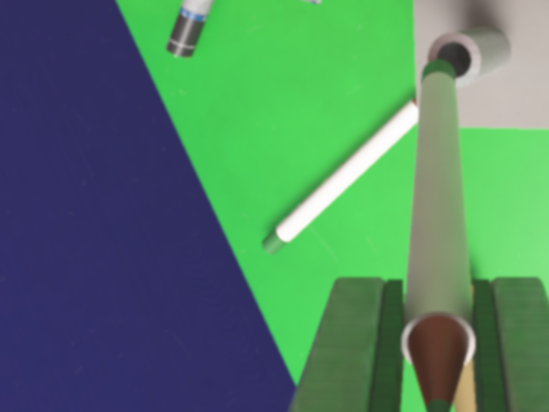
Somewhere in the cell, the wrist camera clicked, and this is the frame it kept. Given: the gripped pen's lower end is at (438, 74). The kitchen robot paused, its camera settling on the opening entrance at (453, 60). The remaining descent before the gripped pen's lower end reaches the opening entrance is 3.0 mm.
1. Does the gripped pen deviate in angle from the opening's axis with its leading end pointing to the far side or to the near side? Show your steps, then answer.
Leading end at (438, 74)
50 mm back along its center line: (438, 148)
If it were straight, that would be at (367, 98)
The difference has a component of 46.2 px to the near side
At about 4.29 px/mm, that's 46.2 / 4.29 = 10.8 mm
Its back end leans asin(10.8 / 50) = 12° that way, so its leading end points to the far side
Answer: Far side
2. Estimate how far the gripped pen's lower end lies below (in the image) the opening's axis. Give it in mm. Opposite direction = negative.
2.5
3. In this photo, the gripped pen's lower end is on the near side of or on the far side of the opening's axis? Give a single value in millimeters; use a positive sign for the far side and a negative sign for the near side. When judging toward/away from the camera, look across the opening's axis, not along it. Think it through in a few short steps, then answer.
Leading end at (438, 74), opening at (453, 60)
Gap along the axis ≈ 3.0 mm
Pushed straight in, it lands at (441, 73)
Its miss has a component of 15.9 px to the far side
Scale that way ≈ 3.29 px/mm
Offset = 15.9 / 3.29 = 4.8 mm
Answer: 4.8
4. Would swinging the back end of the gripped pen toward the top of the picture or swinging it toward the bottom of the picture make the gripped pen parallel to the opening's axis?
Up
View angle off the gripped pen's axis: 18 deg
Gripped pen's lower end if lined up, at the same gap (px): (450, 60)
